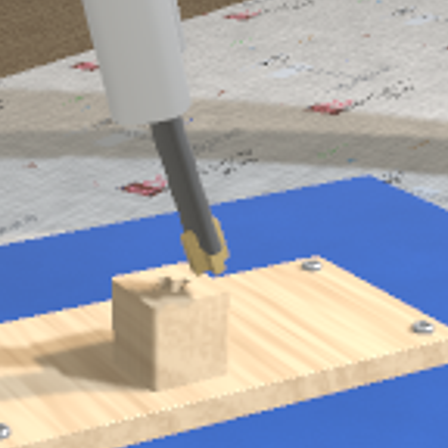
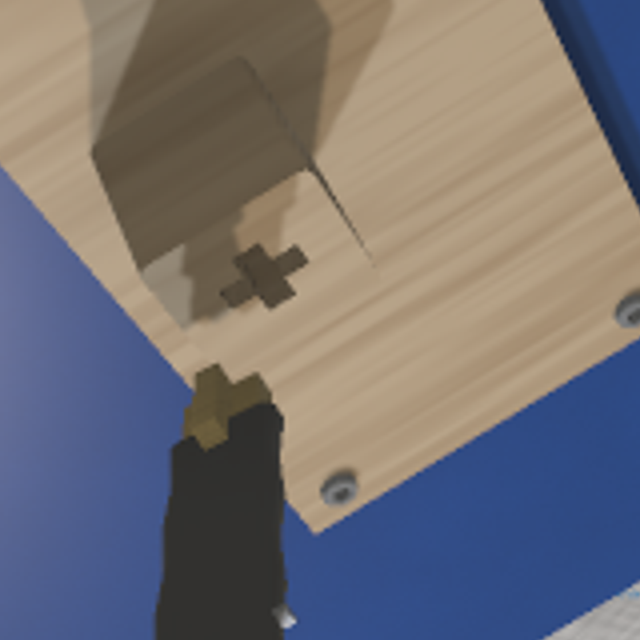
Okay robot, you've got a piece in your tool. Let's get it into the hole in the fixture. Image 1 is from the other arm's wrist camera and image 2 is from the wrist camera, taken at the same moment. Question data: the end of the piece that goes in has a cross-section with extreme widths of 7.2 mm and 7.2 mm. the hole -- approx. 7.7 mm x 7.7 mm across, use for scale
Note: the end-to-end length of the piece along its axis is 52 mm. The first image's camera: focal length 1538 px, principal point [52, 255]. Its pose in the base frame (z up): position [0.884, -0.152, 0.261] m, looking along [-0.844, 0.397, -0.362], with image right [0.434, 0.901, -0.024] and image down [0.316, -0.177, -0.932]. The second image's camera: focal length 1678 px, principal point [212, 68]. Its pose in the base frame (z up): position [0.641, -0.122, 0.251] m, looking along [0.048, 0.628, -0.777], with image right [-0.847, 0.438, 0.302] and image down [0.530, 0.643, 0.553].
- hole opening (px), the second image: [264, 277]

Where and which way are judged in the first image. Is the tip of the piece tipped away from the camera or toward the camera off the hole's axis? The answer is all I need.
away

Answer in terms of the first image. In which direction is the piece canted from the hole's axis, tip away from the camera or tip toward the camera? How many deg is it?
away, 20.1°
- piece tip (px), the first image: [210, 264]
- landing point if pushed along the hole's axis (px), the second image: [206, 350]
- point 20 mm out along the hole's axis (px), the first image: [170, 182]
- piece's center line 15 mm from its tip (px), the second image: [223, 504]

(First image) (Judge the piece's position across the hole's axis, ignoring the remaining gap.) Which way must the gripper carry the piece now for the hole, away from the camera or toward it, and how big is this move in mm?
Away from the camera, 4.7 mm.

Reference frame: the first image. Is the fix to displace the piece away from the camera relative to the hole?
Yes

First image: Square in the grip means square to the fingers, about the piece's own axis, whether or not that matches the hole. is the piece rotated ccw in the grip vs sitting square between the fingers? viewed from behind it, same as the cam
yes

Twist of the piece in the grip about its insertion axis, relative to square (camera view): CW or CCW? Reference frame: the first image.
CCW
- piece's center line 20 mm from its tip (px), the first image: [184, 180]
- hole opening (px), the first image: [170, 284]
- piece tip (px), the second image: [227, 398]
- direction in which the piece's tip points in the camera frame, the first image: [0.29, 0.73, 0.62]
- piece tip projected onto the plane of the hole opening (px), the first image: [210, 294]

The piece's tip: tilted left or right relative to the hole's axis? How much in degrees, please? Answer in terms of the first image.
right, 14.1°

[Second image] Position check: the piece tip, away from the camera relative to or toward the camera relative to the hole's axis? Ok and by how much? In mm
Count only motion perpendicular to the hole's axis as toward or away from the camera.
away, 5.1 mm
